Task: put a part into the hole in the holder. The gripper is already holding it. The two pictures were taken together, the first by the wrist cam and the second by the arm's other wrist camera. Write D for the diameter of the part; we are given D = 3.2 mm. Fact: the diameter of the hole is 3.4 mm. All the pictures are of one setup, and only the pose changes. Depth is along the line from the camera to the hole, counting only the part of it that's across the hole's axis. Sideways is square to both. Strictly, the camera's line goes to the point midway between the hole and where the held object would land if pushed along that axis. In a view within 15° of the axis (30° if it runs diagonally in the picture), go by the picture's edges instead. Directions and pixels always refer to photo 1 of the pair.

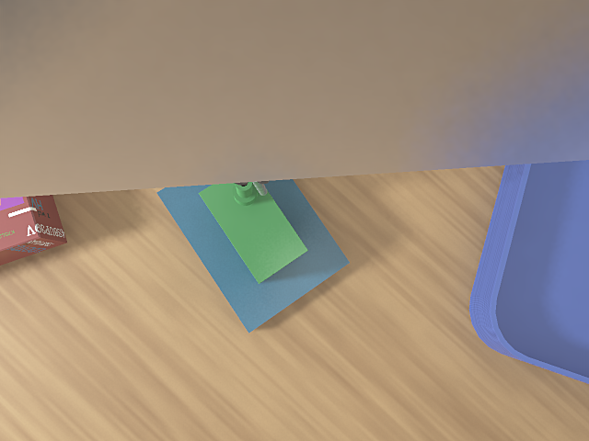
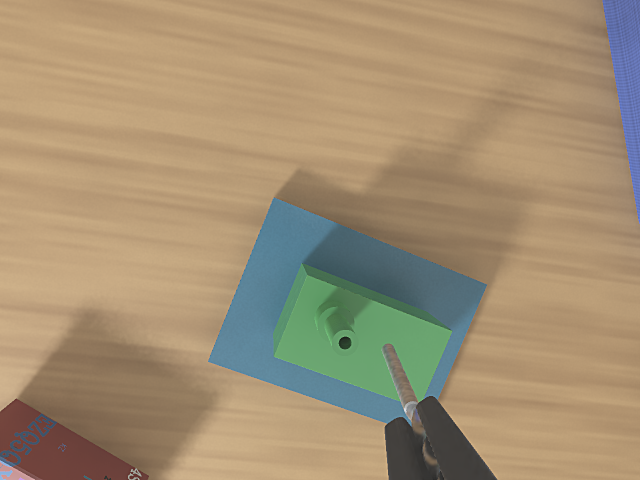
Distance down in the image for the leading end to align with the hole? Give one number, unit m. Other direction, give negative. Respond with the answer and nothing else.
-0.0051
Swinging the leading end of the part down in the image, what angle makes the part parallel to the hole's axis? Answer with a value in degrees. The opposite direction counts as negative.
1
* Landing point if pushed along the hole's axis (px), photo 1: (263, 194)

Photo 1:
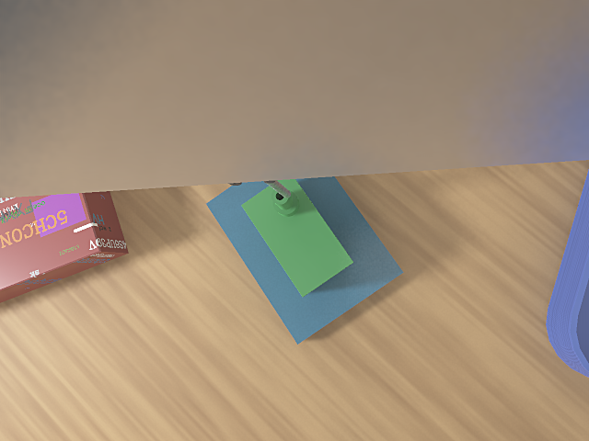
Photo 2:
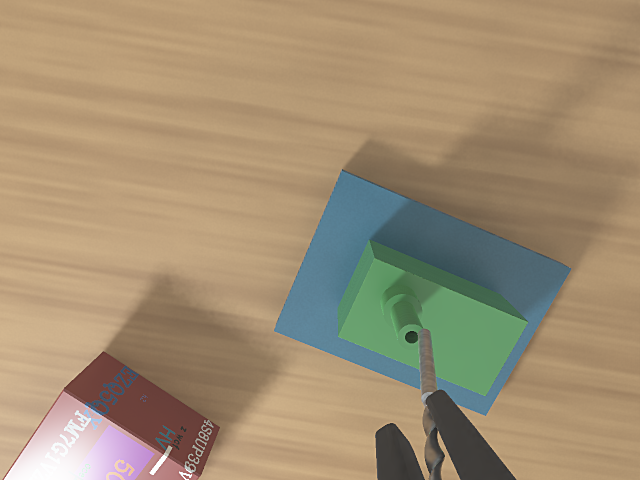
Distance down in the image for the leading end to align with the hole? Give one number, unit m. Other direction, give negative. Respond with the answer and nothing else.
0.0002
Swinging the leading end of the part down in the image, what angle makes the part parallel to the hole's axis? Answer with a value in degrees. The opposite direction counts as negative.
-3
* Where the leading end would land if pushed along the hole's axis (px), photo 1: (287, 195)

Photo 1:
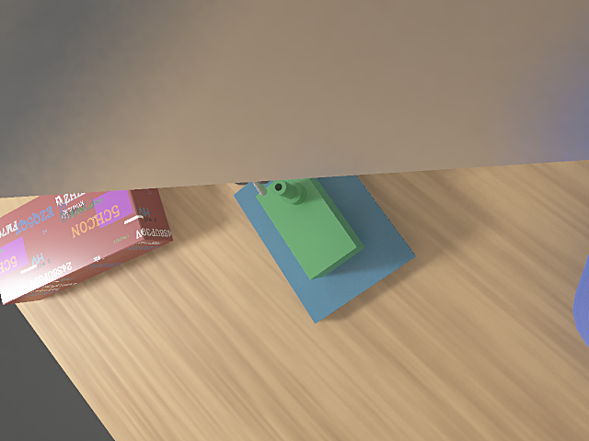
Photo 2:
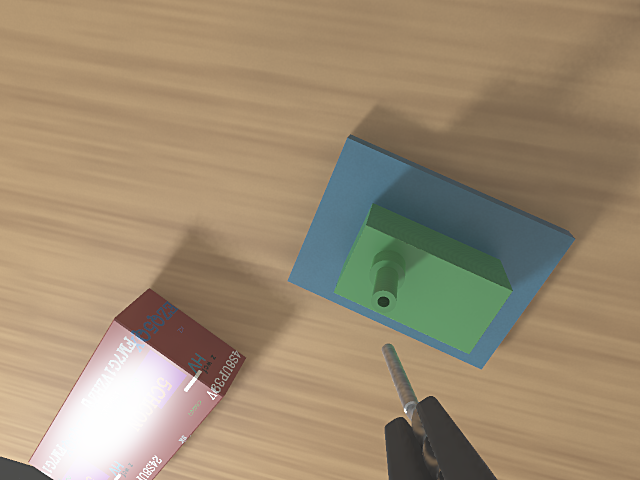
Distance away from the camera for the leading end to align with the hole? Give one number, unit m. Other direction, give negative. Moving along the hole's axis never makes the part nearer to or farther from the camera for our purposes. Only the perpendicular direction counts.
0.0015
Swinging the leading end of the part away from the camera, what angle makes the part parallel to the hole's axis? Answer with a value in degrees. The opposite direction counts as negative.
-15
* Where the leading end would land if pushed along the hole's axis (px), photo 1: (278, 196)
